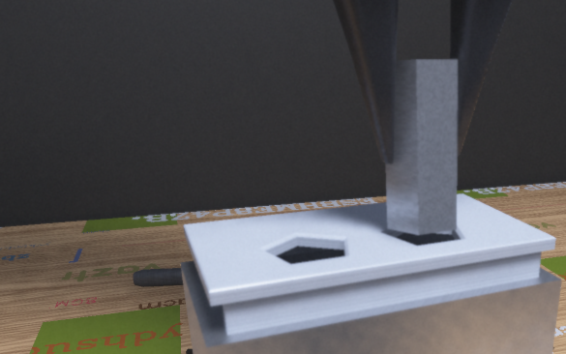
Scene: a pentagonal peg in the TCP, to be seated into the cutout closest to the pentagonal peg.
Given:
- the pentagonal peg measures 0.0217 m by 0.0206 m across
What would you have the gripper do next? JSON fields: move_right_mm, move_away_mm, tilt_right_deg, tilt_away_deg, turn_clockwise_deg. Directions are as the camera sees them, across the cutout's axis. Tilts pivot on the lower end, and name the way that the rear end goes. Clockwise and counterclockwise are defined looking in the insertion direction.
{"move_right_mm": 0.6, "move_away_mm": 4.7, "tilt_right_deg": 2, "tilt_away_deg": -5, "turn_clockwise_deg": 2}
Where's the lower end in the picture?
(423, 226)
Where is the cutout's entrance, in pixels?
(424, 231)
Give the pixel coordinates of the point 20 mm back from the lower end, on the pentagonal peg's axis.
(422, 162)
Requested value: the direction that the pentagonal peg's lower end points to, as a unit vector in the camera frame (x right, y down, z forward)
[0.02, 0.95, 0.30]
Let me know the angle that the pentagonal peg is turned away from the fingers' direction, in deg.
5.8
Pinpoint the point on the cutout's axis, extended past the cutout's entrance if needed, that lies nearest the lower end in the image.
(425, 222)
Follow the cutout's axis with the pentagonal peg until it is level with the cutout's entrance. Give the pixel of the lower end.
(422, 235)
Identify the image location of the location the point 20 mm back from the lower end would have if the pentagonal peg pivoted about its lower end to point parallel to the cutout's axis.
(424, 163)
